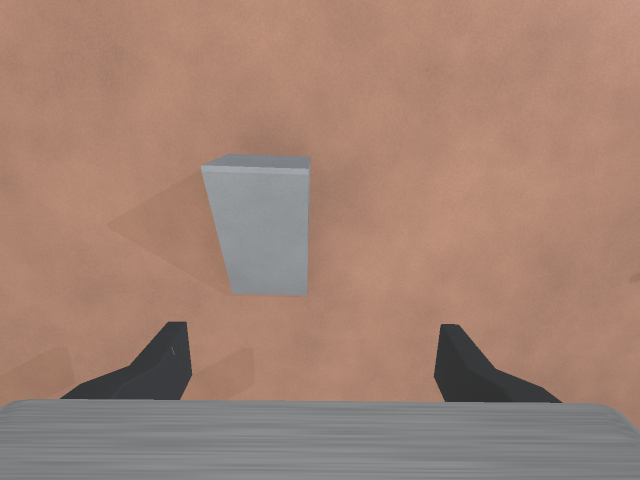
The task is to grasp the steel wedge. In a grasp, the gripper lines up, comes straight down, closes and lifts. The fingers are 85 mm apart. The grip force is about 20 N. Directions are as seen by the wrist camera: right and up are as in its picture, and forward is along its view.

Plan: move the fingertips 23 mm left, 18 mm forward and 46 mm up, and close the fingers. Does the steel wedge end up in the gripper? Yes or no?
Yes

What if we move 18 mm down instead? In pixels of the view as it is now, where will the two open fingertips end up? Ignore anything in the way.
(189, 401) and (437, 403)

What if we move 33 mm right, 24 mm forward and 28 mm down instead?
(292, 401) and (500, 403)

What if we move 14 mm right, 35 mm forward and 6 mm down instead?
(250, 339) and (445, 341)

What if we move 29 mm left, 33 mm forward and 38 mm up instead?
(149, 238) and (346, 241)
